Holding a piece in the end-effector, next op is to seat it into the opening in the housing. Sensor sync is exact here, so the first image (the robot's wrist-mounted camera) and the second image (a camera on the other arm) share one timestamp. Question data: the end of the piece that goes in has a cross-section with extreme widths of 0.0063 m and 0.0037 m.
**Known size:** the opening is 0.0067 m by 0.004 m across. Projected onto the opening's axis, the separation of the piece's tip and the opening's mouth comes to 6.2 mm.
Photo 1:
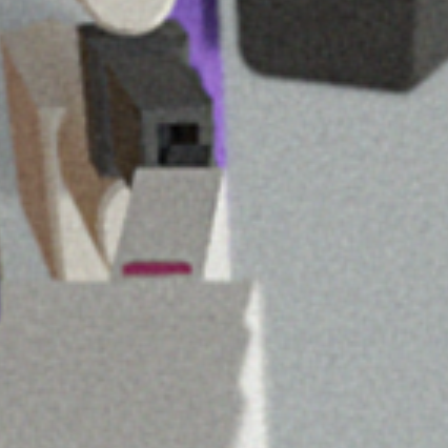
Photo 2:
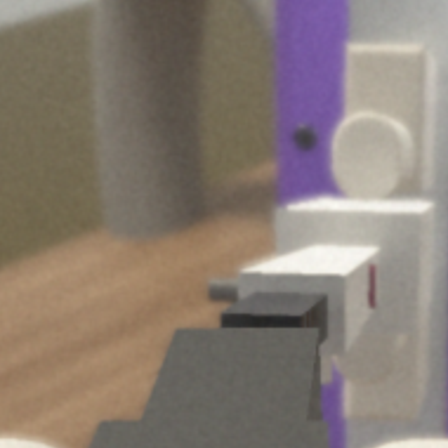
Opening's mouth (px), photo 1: (179, 160)
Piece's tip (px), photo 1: (194, 182)
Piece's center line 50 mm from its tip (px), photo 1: (152, 385)
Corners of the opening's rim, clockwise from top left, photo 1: (155, 123), (199, 120), (202, 196), (160, 200)
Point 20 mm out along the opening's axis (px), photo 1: (231, 237)
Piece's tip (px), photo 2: (260, 338)
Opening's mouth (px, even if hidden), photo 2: (251, 373)
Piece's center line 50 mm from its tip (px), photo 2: (340, 278)
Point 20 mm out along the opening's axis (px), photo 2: (275, 271)
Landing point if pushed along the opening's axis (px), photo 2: (252, 373)
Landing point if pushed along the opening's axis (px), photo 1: (179, 160)
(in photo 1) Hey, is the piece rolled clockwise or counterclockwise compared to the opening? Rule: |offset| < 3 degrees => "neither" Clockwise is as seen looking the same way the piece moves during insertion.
neither
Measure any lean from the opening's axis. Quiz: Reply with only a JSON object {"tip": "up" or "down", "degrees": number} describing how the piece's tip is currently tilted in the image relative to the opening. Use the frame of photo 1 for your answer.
{"tip": "down", "degrees": 5}
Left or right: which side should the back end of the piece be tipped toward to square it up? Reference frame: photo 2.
Left
